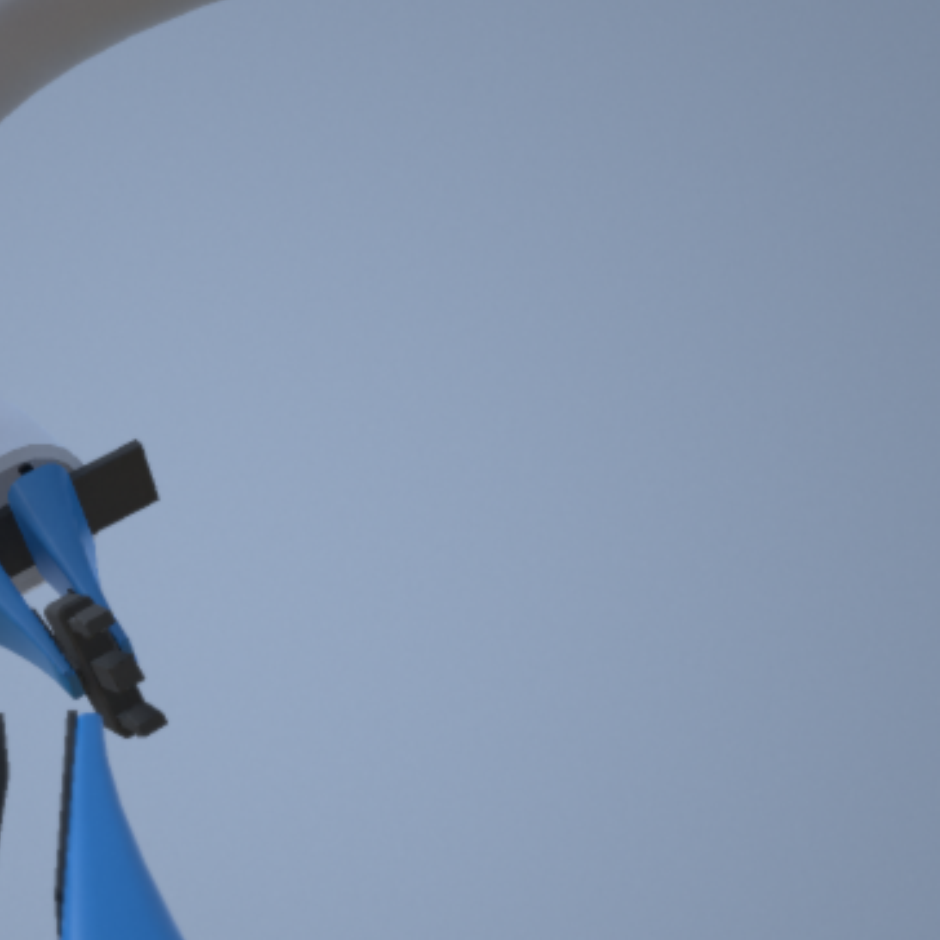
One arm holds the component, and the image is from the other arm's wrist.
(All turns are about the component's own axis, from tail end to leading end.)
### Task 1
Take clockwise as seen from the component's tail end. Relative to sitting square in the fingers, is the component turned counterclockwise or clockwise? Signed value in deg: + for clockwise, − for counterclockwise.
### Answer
0
